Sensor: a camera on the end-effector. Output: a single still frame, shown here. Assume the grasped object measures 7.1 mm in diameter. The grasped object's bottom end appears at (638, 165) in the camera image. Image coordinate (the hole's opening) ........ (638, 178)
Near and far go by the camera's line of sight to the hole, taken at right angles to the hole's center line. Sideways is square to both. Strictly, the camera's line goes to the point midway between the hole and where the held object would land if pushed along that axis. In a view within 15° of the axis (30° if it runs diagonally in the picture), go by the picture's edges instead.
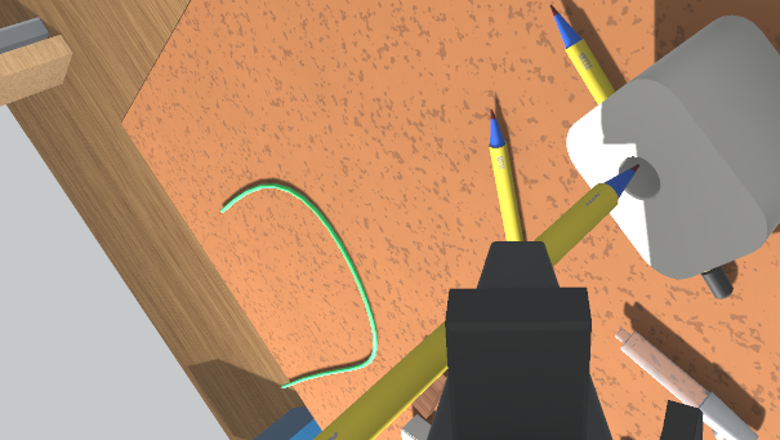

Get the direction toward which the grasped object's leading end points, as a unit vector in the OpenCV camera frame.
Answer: [0.62, -0.47, 0.63]

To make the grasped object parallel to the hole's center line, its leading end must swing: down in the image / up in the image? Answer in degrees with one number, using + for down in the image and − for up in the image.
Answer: +1.2

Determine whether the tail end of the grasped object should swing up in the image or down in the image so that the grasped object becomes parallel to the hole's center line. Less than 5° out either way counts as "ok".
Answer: ok

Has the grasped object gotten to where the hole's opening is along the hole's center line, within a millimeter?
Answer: yes

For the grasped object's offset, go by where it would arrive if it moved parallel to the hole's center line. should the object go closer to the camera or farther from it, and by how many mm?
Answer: farther from the camera, 3 mm

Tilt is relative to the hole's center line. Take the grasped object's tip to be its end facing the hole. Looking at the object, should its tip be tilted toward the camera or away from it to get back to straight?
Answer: away

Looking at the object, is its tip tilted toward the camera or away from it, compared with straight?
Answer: toward

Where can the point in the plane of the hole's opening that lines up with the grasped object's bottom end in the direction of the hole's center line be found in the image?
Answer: (638, 165)
